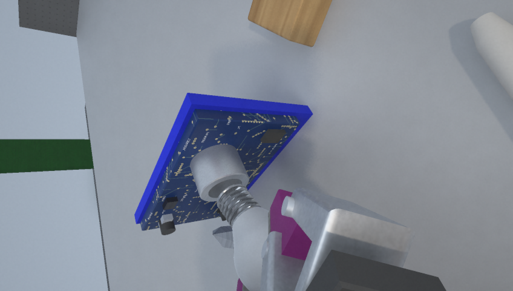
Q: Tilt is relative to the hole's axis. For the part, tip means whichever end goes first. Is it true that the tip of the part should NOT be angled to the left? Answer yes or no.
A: yes
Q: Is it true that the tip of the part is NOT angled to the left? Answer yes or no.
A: no
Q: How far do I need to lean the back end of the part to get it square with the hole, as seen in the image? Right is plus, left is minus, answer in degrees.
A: -11°
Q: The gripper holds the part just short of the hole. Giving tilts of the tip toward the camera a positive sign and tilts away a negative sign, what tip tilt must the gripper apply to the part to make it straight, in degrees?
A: +14°
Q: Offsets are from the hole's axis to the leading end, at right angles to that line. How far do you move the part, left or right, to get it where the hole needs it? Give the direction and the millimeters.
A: 1.2 mm left
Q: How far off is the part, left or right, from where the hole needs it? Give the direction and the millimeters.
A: 1.2 mm right
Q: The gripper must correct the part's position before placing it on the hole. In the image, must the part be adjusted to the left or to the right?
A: To the left
